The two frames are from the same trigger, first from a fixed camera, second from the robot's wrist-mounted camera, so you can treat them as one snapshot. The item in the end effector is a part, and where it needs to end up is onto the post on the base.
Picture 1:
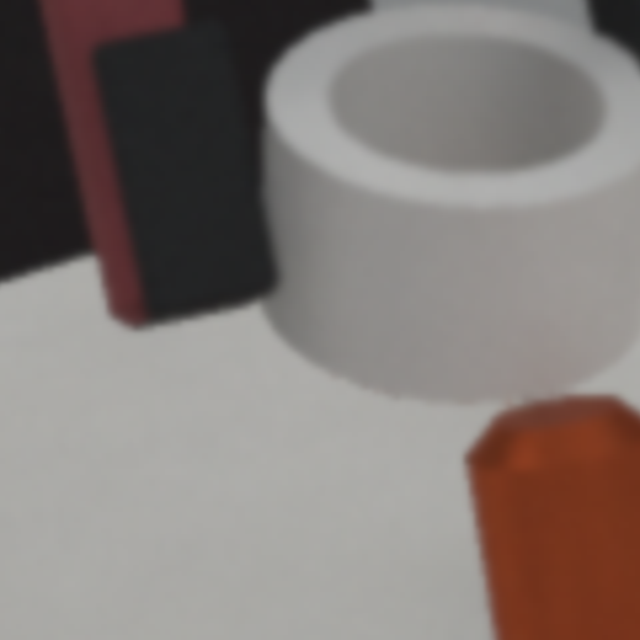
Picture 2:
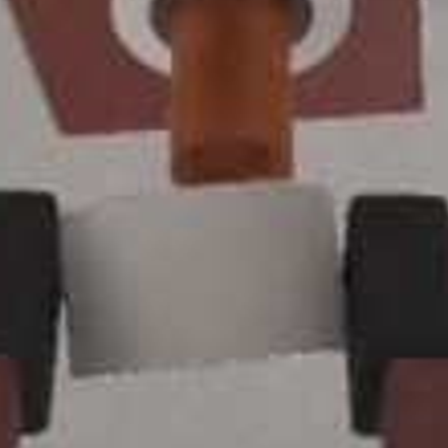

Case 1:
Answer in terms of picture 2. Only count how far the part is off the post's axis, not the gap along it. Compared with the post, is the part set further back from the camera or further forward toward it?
Further forward
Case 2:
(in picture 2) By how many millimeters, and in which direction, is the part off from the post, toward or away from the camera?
8 mm toward the camera
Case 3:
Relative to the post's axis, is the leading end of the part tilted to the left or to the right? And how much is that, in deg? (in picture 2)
left, 6°
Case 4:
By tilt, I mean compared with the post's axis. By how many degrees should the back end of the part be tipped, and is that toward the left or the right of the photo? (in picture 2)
6°, toward the left.
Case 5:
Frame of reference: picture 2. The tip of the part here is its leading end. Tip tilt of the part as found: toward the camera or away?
As found, the tip is tilted 24° toward the camera.
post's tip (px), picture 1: [556, 411]
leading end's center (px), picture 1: [452, 298]
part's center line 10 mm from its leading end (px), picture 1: [462, 160]
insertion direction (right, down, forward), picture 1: [0.18, 0.96, 0.23]
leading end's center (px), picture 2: [193, 204]
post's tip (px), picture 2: [231, 190]
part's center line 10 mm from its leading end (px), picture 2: [205, 318]
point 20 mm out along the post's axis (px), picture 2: [231, 386]
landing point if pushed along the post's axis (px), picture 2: [194, 142]
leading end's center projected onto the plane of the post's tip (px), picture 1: [468, 399]
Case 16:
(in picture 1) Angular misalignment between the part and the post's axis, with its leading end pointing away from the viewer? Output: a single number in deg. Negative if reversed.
22
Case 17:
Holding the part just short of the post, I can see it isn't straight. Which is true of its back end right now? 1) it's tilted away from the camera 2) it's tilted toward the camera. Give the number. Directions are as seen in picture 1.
2
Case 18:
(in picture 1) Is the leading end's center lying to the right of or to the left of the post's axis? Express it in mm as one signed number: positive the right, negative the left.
-5
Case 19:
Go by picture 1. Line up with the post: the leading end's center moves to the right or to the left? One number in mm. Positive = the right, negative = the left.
5
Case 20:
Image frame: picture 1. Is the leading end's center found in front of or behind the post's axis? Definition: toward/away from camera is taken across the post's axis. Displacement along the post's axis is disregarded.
behind
